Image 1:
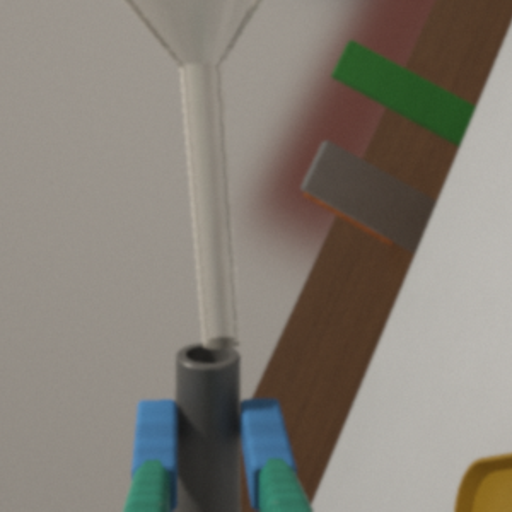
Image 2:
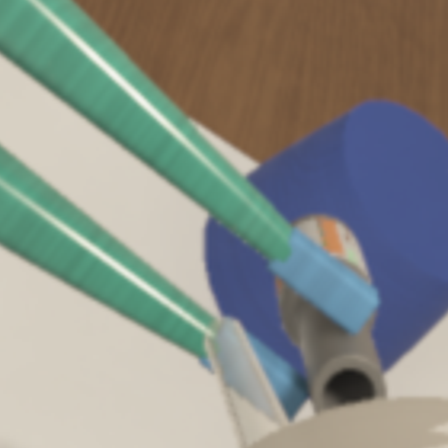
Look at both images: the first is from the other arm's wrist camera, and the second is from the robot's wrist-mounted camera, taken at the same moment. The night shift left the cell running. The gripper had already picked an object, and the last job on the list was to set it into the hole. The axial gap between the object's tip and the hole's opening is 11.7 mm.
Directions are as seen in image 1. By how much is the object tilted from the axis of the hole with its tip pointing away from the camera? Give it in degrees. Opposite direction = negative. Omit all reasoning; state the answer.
-8.8

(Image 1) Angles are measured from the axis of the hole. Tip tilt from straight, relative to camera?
8.8° toward the camera.

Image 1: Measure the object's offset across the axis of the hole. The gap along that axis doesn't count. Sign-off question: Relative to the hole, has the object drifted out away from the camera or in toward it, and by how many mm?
In toward the camera, 27 mm

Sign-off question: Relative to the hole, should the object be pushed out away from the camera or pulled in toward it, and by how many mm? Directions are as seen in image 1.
Out away from the camera, 27 mm

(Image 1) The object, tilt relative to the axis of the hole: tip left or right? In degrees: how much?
Right, 4.6°

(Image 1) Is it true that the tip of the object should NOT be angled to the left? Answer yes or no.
no
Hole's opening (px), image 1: (208, 354)
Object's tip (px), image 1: (222, 344)
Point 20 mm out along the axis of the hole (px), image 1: (208, 256)
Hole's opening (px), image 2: (348, 394)
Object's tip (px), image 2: (223, 337)
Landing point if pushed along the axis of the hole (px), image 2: (223, 310)
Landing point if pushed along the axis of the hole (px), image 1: (222, 416)
